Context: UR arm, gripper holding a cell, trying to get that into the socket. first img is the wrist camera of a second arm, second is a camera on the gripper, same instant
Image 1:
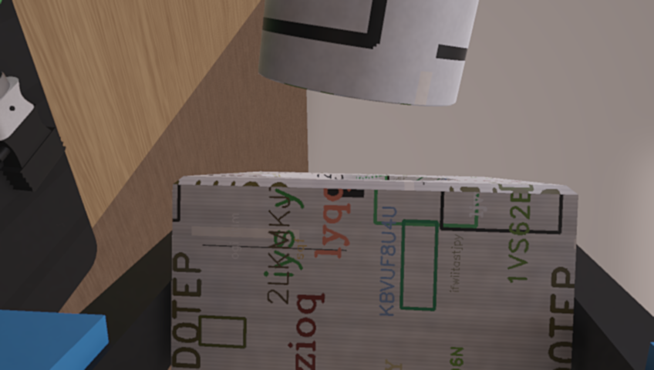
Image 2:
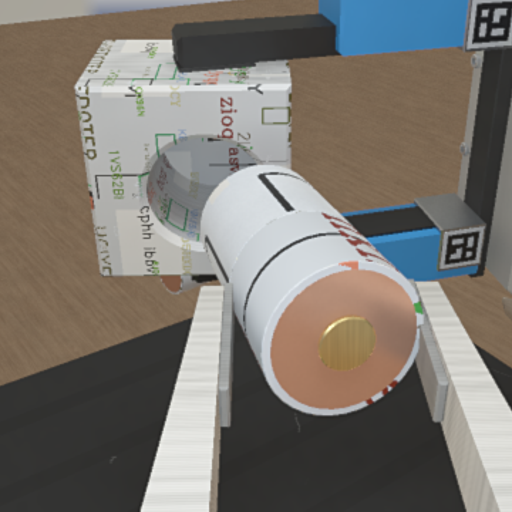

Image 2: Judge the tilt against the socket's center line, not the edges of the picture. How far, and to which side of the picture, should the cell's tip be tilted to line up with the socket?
14.1° to the right

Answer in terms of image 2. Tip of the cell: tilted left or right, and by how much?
Left by 14.1°

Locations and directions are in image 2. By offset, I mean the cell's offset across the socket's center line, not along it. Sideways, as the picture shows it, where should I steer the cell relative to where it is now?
Further left

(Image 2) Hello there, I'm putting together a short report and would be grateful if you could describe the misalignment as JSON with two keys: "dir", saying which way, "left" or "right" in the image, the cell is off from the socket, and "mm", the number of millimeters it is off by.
{"dir": "right", "mm": 15}

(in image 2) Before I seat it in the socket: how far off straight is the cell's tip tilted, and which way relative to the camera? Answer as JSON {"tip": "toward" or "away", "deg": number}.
{"tip": "away", "deg": 9.7}

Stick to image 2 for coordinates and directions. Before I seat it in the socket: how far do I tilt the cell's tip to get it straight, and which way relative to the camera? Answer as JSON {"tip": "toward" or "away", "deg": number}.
{"tip": "toward", "deg": 9.7}

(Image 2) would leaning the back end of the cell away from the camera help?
yes
